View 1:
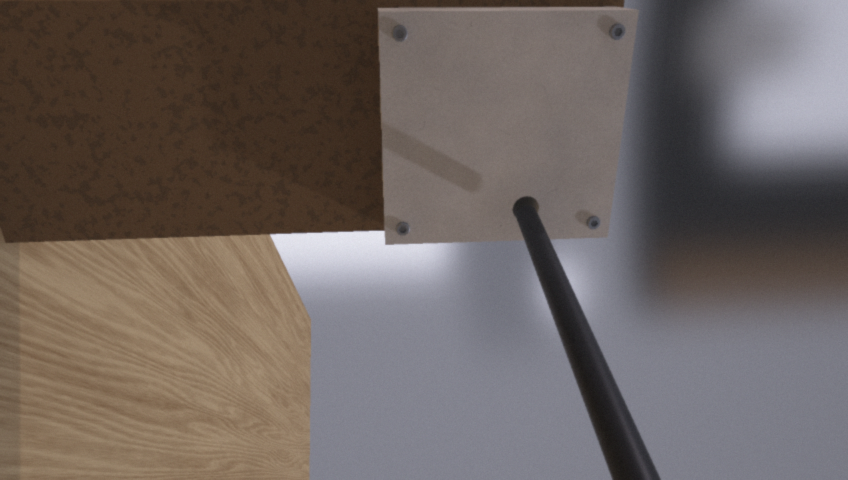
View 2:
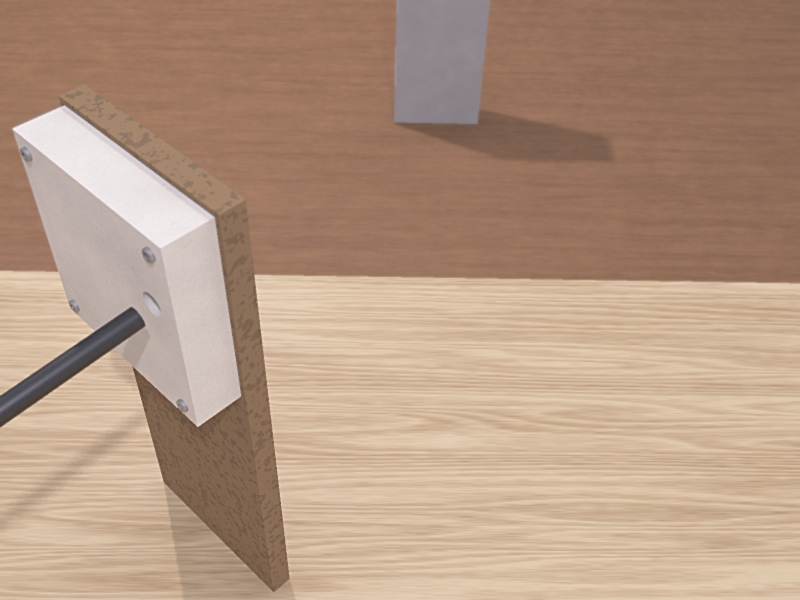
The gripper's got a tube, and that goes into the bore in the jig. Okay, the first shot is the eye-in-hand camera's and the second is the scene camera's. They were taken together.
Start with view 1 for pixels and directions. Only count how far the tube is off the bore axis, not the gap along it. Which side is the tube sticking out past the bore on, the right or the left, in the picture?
left
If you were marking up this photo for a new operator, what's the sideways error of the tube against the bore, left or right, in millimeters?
Left, 0.9 mm
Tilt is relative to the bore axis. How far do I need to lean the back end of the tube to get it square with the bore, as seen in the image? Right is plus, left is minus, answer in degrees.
4.7°
